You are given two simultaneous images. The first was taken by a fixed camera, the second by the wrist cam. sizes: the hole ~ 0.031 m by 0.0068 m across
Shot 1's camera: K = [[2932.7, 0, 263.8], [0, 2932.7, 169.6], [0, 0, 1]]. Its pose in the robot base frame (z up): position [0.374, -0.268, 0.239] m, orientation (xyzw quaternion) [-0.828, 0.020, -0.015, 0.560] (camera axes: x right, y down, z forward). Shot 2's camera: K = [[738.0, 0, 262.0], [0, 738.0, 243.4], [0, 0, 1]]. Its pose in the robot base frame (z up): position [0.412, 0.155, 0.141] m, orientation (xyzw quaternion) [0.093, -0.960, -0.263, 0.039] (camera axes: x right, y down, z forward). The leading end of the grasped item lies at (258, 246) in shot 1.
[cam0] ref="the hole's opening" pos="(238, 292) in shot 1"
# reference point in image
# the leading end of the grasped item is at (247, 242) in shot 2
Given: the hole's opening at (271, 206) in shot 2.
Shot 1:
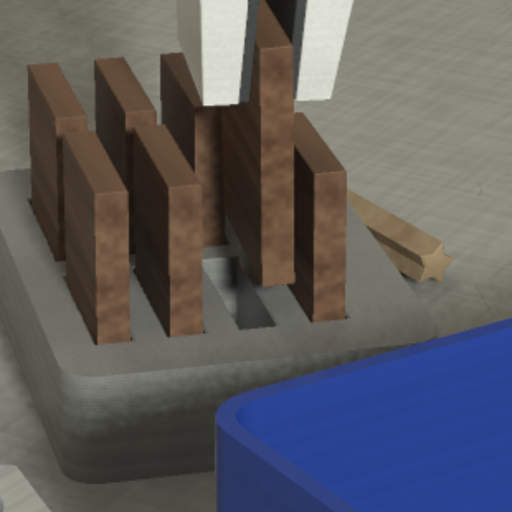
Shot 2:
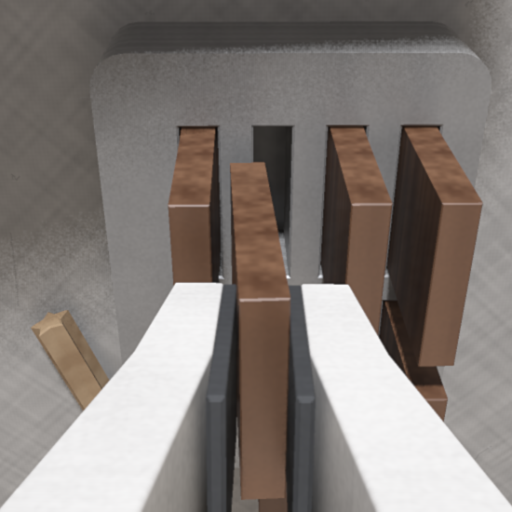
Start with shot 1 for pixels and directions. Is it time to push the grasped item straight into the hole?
No. Swing the grasped item's tail end 5.5° away from the viewer, pivoting on its tip. Shift the grasped item 3.6 mm to the left and 4.4 mm toward the viewer. Then push it straight in.
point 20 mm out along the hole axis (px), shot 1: (238, 189)
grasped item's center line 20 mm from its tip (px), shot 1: (257, 147)
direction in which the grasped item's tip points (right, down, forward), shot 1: [0.01, 0.89, 0.46]
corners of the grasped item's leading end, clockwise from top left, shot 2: (229, 162), (264, 162), (263, 314), (232, 315)
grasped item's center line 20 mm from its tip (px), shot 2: (253, 298)
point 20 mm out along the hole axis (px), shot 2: (276, 264)
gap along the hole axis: 7.1 mm
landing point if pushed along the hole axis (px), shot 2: (247, 222)
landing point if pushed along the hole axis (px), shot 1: (258, 282)
